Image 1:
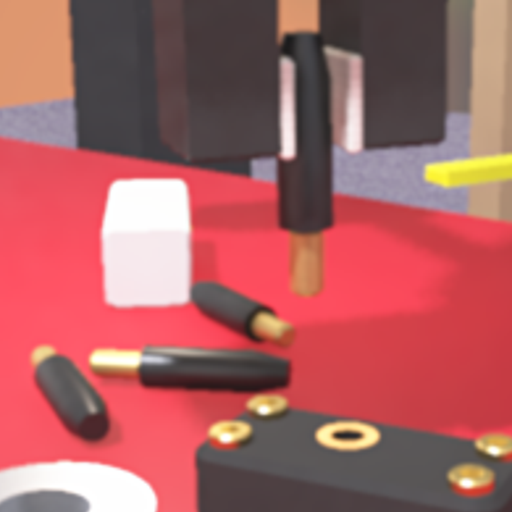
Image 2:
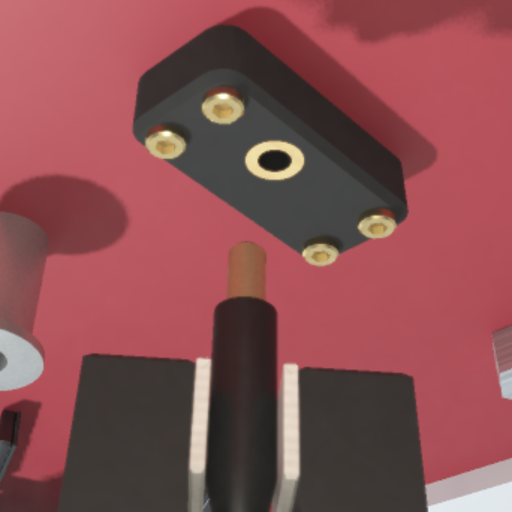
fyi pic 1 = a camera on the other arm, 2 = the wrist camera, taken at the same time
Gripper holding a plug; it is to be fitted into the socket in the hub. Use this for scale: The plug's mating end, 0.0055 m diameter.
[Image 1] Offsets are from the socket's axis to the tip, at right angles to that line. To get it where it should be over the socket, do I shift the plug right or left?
right

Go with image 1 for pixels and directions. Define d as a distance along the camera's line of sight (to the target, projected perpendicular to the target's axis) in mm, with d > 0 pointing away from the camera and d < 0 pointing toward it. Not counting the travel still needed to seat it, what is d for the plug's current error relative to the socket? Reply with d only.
3.9

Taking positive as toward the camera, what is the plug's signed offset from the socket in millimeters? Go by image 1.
-3.9 mm
